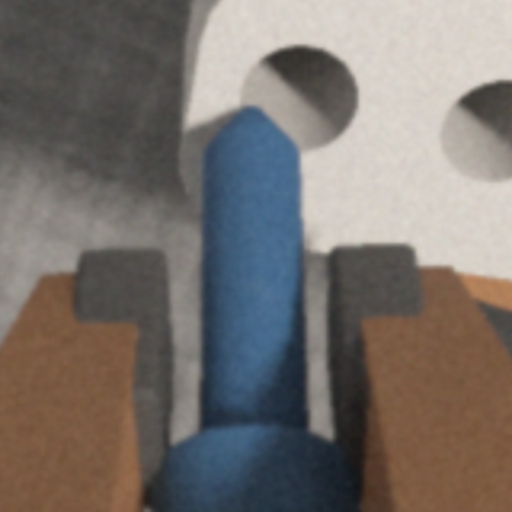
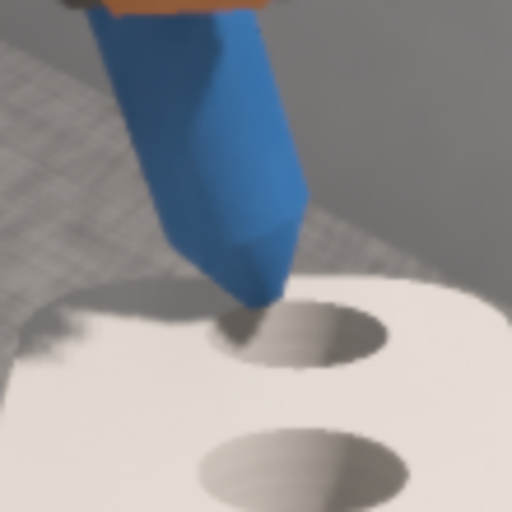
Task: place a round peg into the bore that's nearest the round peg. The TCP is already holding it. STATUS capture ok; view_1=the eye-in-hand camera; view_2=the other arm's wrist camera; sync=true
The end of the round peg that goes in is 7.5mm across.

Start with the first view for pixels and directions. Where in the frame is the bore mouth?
(299, 100)

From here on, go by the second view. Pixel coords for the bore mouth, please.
(297, 333)

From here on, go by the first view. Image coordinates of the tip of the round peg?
(251, 114)

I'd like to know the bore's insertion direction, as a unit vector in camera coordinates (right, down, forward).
[-0.04, -0.68, 0.73]

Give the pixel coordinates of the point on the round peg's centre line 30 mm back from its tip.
(254, 455)

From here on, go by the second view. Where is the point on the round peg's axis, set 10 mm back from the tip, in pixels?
(201, 107)

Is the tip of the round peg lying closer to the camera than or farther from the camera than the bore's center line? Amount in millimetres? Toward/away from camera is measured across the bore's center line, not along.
farther, 3.5 mm

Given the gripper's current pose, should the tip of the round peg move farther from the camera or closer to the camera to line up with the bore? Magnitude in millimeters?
closer, 3.5 mm

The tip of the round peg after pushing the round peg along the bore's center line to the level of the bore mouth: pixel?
(264, 308)

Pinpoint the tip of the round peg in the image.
(264, 299)

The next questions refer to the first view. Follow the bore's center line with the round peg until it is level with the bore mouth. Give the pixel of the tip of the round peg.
(251, 111)

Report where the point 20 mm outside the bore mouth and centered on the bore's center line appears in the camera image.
(311, 252)

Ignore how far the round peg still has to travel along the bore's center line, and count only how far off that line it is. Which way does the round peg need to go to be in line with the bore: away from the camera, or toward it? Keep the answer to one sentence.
It needs to go toward the camera.

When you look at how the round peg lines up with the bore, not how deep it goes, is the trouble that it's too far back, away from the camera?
Yes

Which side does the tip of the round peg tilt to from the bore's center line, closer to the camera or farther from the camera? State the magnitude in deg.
closer, 17°
